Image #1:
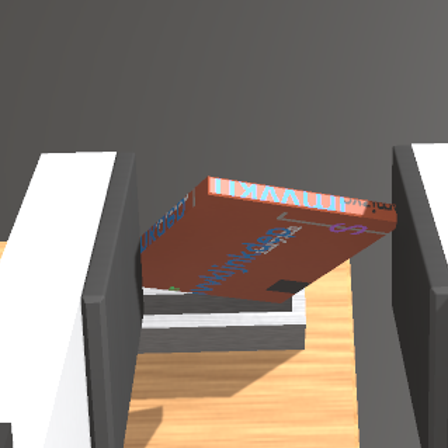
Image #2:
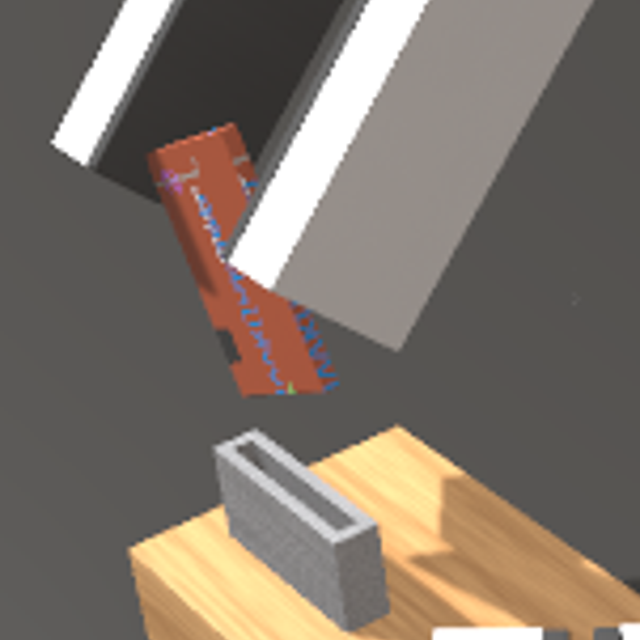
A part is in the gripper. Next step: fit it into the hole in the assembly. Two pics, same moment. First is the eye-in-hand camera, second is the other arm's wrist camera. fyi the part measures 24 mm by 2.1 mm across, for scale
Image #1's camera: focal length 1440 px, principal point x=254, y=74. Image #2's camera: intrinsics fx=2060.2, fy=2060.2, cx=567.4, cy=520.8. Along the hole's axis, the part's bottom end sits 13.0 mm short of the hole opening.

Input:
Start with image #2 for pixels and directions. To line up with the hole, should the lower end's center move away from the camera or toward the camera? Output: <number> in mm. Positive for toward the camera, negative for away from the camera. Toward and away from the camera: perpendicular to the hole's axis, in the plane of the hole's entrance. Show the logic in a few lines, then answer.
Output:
Image #2: lower end at x=289, y=391, hole at x=293, y=484
Image #1: lower end at x=195, y=286, hole at x=201, y=303
Let g be the gap along the axis, d the offset away from image #2's camera, and s the offset to the right in image #2
s ≈ 1.3 mm
In image #2 it looks 11.1 mm out along the axis: 0.83 g + 0.55 d = 11.1
In image #1 it looks -0.3 mm across the axis (right is positive): 0.8 d - 0.6 s = -0.3
Solving: g = 13.0 mm, d = 0.6 mm
Answer: 0.6
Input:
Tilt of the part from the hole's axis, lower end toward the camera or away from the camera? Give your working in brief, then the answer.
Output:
If it were straight, the part would be seen about 59° from end-on
It's seen about 82° from end-on
Its upper end leans 82 - 59 = 23° away from the camera, so its lower end points toward the camera
Answer: toward
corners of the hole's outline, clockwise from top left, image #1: x=110, y=295, x=291, y=291, x=292, y=311, x=109, y=316
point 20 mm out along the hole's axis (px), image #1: x=193, y=258
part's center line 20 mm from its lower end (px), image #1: x=262, y=235
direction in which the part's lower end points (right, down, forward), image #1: [-0.42, 0.41, 0.81]
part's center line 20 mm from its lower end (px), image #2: x=226, y=235
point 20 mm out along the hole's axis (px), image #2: x=271, y=345
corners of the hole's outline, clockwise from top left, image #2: x=232, y=448, x=251, y=440, x=357, y=522, x=338, y=531
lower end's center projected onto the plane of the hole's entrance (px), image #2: x=303, y=480
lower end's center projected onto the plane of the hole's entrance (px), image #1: x=200, y=313
